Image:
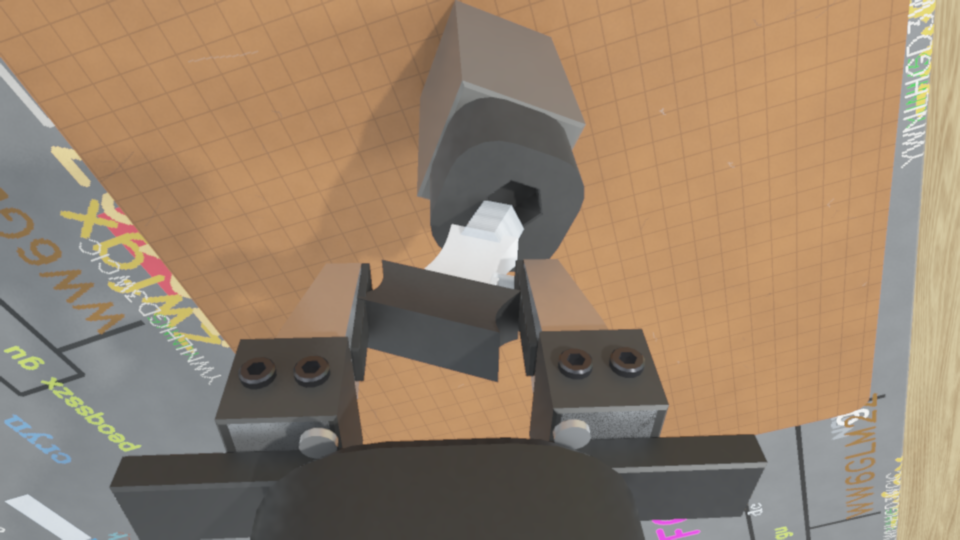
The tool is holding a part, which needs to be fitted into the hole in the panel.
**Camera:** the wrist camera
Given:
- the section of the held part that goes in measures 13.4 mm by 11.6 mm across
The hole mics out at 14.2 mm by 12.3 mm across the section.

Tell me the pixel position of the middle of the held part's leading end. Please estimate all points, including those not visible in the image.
(497, 222)
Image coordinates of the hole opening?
(514, 206)
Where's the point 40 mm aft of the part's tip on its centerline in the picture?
(433, 324)
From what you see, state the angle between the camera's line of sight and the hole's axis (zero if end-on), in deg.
34°
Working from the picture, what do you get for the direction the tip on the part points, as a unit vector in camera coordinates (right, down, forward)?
[0.34, -0.55, 0.76]
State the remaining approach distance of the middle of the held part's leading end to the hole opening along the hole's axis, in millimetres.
2.8 mm
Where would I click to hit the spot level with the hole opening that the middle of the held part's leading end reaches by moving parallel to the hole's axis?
(497, 216)
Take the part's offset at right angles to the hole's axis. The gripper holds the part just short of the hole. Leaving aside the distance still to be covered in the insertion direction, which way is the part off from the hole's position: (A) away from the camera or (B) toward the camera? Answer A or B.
A
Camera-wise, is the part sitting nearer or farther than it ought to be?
farther
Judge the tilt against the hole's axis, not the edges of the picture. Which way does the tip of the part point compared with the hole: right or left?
Right
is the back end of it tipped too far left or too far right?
left
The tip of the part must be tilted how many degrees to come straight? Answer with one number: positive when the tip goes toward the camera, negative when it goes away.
+6°
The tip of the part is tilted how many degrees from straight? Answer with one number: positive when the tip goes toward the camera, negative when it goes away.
-6°
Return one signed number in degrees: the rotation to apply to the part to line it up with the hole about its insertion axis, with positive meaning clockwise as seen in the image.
21
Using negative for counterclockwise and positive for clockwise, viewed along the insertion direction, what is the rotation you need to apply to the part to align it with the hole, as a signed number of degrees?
+21°
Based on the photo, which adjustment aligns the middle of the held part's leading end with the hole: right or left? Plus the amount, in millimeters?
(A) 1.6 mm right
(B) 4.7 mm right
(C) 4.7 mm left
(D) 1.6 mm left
B
